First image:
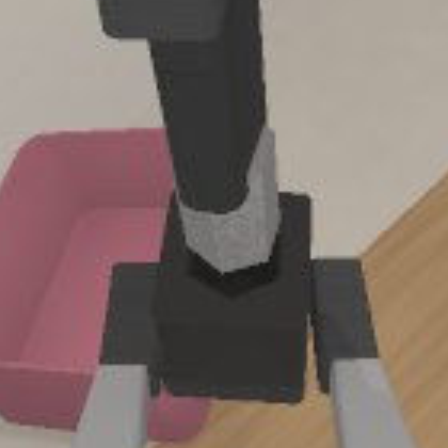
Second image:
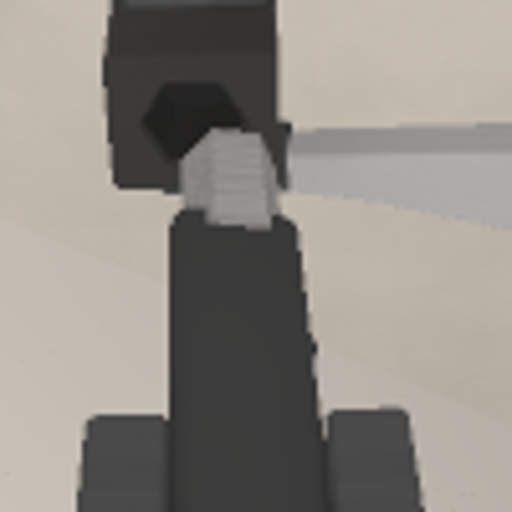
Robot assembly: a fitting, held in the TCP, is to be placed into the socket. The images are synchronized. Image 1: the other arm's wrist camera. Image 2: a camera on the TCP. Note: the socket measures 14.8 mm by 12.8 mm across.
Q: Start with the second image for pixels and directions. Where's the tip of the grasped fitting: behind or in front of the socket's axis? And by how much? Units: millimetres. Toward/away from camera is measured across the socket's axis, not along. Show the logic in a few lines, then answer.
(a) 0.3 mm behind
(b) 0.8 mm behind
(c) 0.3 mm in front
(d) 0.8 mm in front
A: The second image: leading end at (228, 163), socket at (193, 124)
The first image: leading end at (234, 235), socket at (235, 253)
Let g be the gap along the axis, d the offset away from the second image's camera, and s the offset to the right in the second image
s ≈ 5.0 mm
In the second image it looks 5.3 mm out along the axis: 0.54 g + 0.84 d - 0.02 s = 5.3
In the first image it looks 0.0 mm across the axis (right is positive): -0.99 d - 0.16 s = 0.0
Solving: g = 11.3 mm, d = -0.8 mm
Answer: d
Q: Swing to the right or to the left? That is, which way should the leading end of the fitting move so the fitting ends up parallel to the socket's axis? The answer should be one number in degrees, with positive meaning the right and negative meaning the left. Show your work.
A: Leading end at (228, 163)
50 mm back along its center line: (245, 433)
If it were straight, that would be at (232, 421)
The difference has a component of 13.1 px to the right
At about 9.14 px/mm, that's 13.1 / 9.14 = 1.4 mm
Its tail end leans asin(1.4 / 50) = 2° that way, so its leading end points to the left
Answer: 2
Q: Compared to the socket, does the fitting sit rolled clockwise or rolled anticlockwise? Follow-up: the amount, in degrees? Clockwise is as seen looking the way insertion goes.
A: Clockwise, 10°
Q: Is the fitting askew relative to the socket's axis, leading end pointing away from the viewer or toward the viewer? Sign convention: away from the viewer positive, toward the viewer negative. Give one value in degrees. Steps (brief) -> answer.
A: Leading end at (228, 163)
50 mm back along its center line: (245, 433)
If it were straight, that would be at (232, 421)
The difference has a component of 13.0 px away from the viewer
At about 6.49 px/mm, that's 13.0 / 6.49 = 2.0 mm
Its tail end leans asin(2.0 / 50) = 2° that way, so its leading end points toward the viewer
Answer: -2
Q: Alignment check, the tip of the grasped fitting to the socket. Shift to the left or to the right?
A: Left
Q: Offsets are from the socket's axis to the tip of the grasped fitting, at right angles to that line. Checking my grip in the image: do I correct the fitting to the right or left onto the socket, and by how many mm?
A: Left, 5.0 mm
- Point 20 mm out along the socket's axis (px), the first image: (230, 166)
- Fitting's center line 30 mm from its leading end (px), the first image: (213, 79)
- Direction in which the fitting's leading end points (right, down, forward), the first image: [0.08, 0.68, 0.73]
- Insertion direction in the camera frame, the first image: [0.04, 0.70, 0.71]
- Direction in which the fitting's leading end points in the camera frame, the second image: [-0.05, -0.62, 0.78]
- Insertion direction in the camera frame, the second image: [-0.03, -0.59, 0.81]
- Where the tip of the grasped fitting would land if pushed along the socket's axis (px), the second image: (228, 119)
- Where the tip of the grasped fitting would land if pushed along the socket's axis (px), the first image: (236, 281)
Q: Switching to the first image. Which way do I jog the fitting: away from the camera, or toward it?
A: away
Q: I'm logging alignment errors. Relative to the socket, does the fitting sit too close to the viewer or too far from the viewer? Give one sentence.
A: It sits too close to the viewer.
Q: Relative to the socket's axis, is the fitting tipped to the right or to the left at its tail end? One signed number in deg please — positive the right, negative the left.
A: -3
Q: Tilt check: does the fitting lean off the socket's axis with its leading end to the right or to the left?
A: Right
